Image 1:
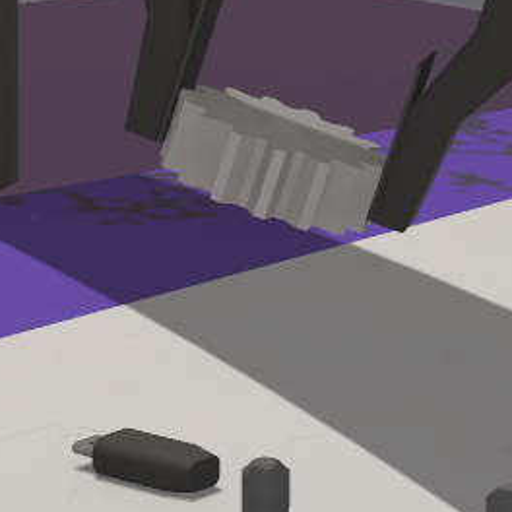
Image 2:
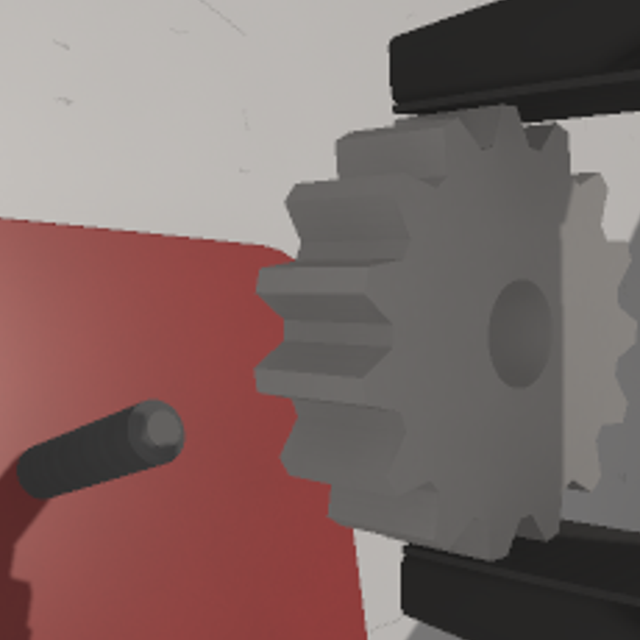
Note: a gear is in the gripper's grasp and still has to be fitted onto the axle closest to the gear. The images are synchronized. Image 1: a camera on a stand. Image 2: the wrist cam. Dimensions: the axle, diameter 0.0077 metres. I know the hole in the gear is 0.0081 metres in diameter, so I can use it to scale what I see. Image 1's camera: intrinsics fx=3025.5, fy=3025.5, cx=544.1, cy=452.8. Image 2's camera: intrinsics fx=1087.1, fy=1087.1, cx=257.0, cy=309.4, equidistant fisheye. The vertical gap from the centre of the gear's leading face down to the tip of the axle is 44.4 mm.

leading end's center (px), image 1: (264, 191)
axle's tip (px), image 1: (266, 461)
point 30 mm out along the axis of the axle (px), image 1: (268, 277)
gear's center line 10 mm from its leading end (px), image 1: (284, 131)
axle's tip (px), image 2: (164, 429)
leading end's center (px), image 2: (414, 329)
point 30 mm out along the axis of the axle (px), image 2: (332, 368)
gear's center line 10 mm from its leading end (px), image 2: (513, 333)
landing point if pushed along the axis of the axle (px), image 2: (138, 431)
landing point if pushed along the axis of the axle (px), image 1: (260, 467)

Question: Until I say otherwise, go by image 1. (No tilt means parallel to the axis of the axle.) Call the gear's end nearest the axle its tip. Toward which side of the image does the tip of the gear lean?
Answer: Left

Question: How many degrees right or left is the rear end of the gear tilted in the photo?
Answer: 17° right.

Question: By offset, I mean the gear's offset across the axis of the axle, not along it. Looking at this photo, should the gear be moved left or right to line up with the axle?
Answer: It should be moved right.

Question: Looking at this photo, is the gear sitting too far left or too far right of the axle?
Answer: It's sitting too far left.

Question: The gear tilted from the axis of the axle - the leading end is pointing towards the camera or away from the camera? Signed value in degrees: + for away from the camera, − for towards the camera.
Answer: 2

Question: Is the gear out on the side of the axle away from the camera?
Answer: No
